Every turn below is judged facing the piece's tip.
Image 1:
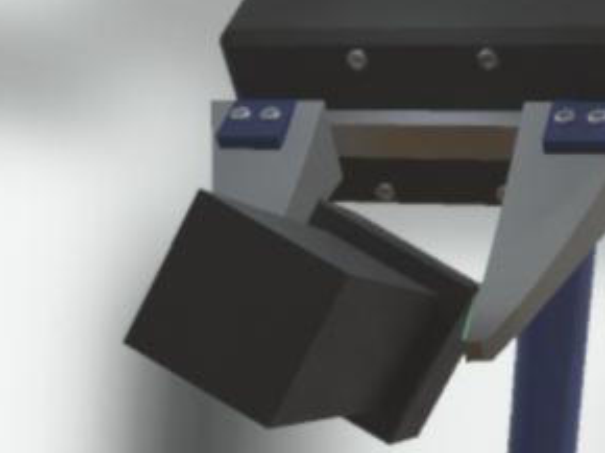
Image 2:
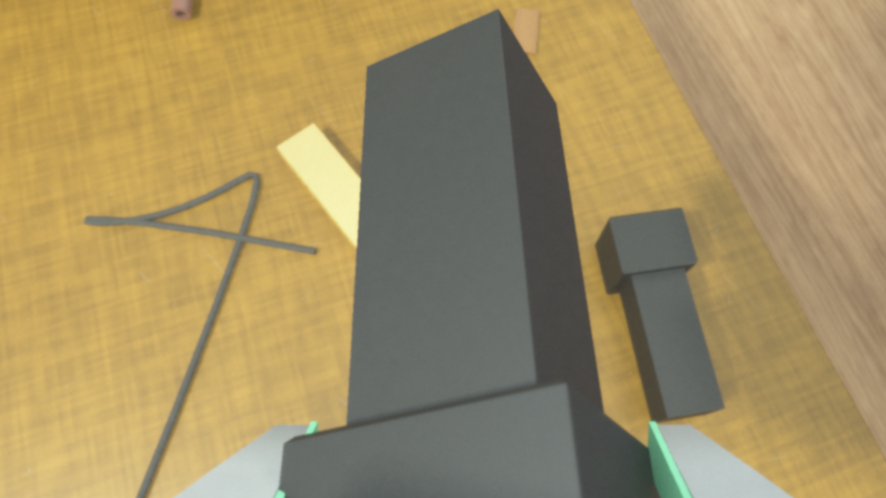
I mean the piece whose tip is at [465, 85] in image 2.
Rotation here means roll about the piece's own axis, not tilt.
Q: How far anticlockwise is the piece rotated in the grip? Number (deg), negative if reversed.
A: -27
